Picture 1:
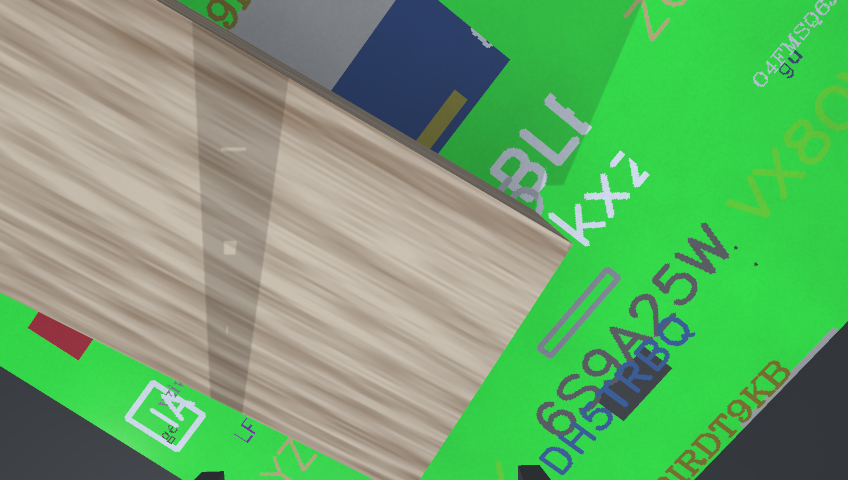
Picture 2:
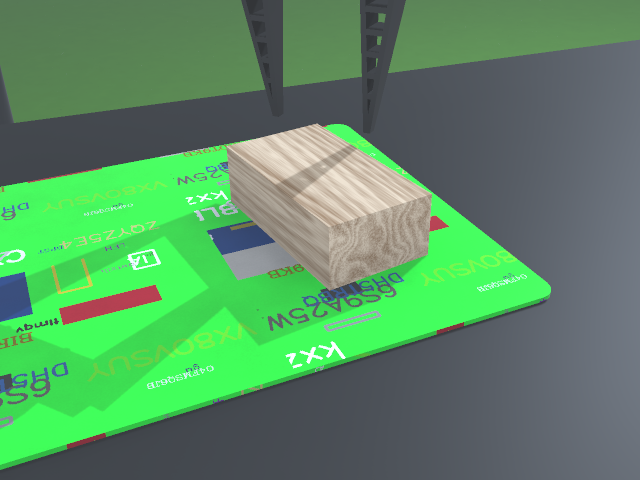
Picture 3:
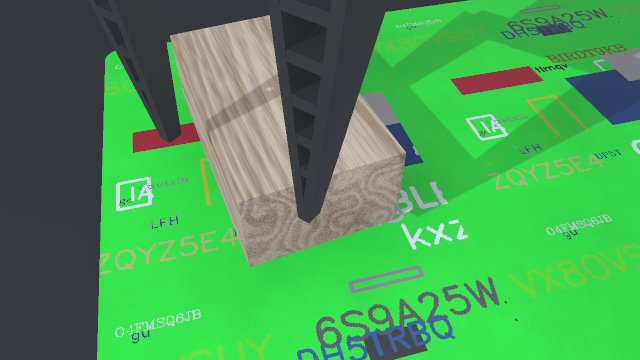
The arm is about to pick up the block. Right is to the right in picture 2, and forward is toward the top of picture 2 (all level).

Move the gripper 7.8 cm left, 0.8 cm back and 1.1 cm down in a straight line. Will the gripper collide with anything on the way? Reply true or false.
true
